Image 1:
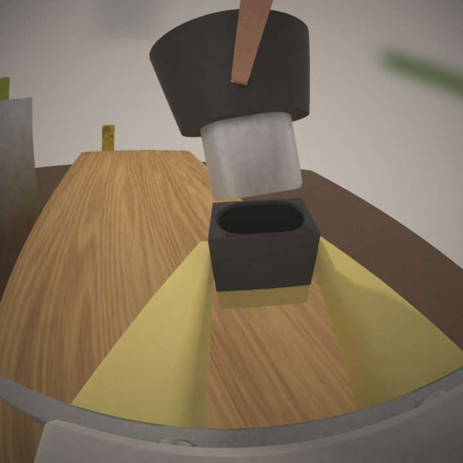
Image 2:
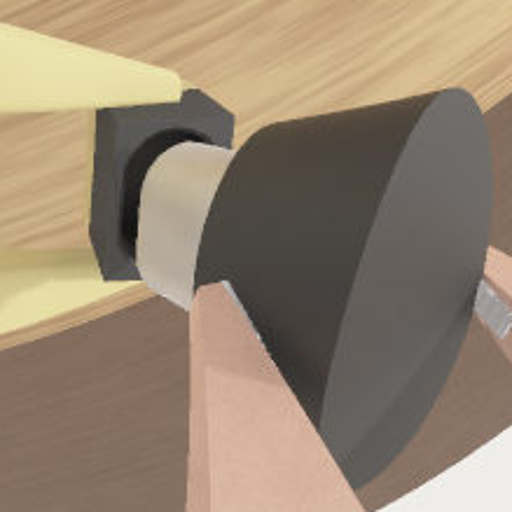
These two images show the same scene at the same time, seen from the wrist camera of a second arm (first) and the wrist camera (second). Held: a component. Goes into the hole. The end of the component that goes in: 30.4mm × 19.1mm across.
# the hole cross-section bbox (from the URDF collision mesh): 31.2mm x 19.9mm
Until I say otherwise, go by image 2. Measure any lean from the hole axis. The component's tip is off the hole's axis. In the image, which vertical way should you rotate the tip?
Up

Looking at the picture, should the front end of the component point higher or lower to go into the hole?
higher

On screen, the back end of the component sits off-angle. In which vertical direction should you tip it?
Down

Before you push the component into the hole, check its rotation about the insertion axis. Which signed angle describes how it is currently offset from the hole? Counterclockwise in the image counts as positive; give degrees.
-2°

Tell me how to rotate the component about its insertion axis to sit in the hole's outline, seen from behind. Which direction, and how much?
Counterclockwise, 2 degrees

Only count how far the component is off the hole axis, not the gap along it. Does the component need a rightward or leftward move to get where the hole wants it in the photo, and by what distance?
Rightward, 1.6 mm

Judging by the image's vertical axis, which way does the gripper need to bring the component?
Down

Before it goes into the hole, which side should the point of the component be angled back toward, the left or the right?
It should be angled back toward the right.

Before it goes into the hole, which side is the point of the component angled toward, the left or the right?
It's angled toward the left.
